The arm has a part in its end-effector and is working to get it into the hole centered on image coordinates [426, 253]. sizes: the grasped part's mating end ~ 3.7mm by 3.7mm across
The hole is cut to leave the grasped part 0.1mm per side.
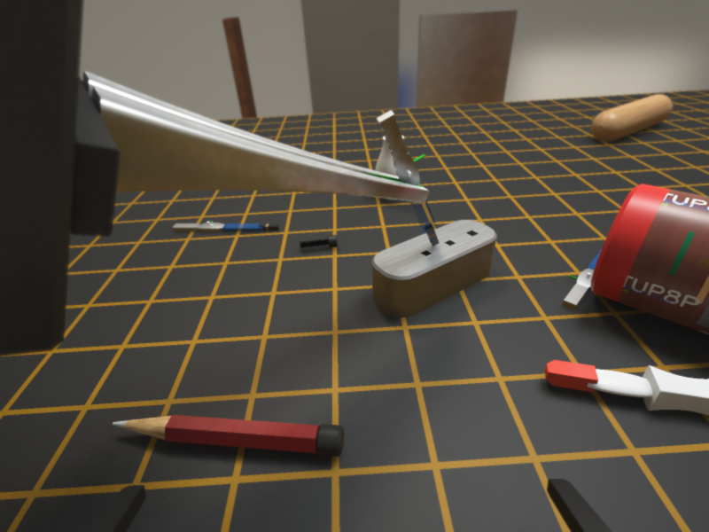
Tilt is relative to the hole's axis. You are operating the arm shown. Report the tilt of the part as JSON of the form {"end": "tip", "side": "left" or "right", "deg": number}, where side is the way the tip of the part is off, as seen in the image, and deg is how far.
{"end": "tip", "side": "right", "deg": 16}
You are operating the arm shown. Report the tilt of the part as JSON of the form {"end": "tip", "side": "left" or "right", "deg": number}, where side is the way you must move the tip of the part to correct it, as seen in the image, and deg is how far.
{"end": "tip", "side": "left", "deg": 16}
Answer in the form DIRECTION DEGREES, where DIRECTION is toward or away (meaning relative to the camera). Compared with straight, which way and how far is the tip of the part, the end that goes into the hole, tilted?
away 21
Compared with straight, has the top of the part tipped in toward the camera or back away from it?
It has tipped 21 degrees in toward the camera.
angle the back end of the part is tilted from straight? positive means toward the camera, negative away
+21°
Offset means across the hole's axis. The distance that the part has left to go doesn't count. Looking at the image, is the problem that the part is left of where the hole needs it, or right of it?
It's right of it.
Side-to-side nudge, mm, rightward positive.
-4 mm
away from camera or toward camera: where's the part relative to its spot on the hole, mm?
away from camera, 7 mm
